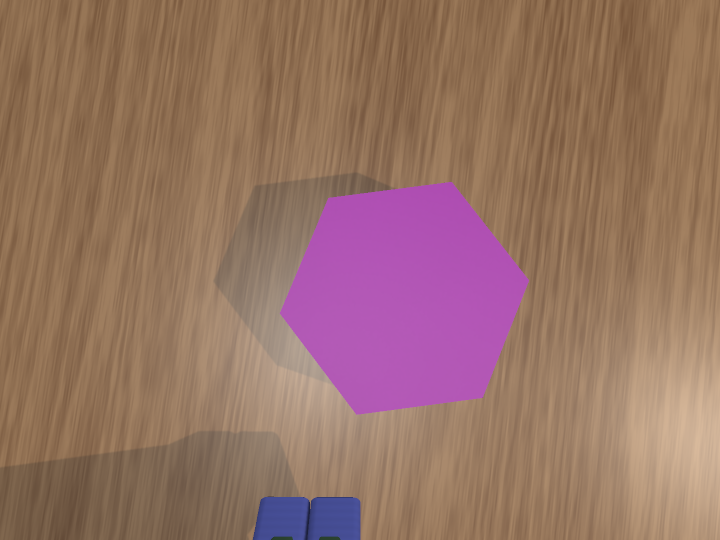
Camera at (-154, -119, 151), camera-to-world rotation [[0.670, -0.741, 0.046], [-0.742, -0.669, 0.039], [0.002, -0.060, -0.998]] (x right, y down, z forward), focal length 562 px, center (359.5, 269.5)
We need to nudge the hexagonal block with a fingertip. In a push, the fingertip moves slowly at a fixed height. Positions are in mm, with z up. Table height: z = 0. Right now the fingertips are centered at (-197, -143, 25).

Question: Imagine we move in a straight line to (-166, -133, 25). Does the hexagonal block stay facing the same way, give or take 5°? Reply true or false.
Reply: true
